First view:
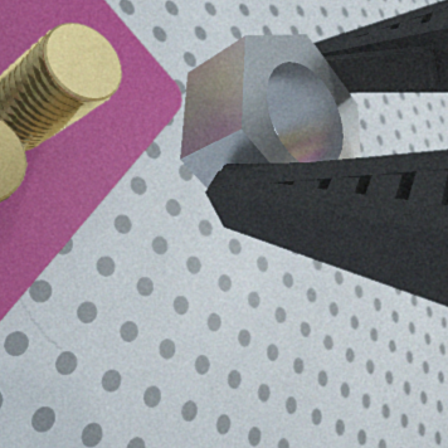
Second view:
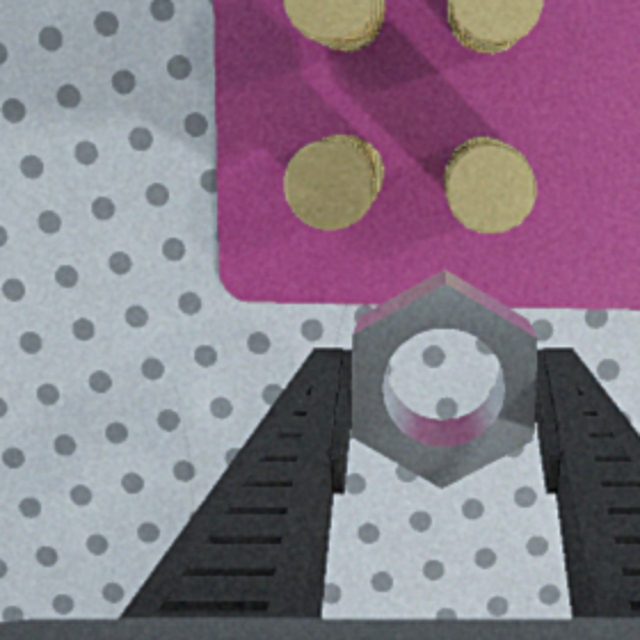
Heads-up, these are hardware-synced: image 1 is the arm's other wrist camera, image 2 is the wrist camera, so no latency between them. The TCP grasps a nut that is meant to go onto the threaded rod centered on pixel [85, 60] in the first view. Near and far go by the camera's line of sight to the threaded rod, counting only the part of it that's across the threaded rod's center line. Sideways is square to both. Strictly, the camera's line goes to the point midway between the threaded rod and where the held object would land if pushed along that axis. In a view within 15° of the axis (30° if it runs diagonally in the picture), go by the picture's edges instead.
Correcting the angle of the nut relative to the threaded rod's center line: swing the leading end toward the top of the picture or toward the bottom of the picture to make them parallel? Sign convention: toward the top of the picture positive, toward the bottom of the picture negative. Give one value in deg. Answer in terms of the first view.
1
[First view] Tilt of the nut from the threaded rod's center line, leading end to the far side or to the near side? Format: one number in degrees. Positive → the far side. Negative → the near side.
0
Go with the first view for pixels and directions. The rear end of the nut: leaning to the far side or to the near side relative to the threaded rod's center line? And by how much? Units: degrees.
0°
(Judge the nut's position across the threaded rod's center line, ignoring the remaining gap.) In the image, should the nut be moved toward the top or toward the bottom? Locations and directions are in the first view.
Top
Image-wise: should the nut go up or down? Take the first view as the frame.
Up
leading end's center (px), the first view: (246, 143)
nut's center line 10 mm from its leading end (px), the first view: (290, 123)
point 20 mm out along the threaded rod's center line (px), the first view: (146, 13)
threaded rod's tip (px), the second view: (491, 188)
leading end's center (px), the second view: (442, 365)
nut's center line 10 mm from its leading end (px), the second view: (443, 381)
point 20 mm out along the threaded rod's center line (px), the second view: (497, 199)
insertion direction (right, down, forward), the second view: [0.01, -0.19, 0.98]
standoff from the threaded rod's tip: 26.1 mm
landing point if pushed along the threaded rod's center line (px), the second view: (442, 329)
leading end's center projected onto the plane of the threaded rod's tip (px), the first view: (155, 183)
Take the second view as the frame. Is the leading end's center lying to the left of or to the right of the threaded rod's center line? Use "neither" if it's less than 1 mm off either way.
left
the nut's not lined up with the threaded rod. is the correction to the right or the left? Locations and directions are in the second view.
to the right
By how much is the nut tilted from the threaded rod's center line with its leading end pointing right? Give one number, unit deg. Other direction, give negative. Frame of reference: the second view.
-1
